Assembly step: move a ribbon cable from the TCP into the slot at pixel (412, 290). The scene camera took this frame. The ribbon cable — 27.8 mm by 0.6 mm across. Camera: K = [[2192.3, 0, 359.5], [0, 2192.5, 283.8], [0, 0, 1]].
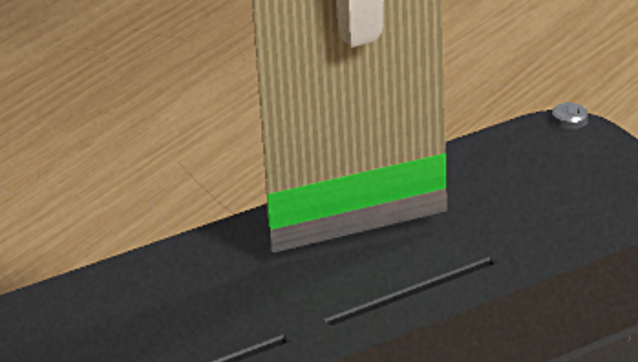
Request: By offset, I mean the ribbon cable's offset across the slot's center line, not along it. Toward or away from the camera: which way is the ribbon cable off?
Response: Away from the camera
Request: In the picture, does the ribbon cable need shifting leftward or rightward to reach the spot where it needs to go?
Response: It needs shifting rightward.
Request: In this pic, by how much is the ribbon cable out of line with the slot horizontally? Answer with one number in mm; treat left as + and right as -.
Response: +7.7 mm
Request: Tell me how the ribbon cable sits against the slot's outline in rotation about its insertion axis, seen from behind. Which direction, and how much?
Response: Clockwise, 12.0 degrees
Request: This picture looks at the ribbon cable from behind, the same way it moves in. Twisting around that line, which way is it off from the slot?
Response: Clockwise.
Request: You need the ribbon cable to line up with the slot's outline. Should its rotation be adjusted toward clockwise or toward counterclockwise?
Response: It should be adjusted toward counterclockwise.
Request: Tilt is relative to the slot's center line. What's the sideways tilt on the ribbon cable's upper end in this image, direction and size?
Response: Left, 2.1°
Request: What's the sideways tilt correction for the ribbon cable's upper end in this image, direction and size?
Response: Right, 2.1°
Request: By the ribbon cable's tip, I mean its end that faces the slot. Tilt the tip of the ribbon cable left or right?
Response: Left
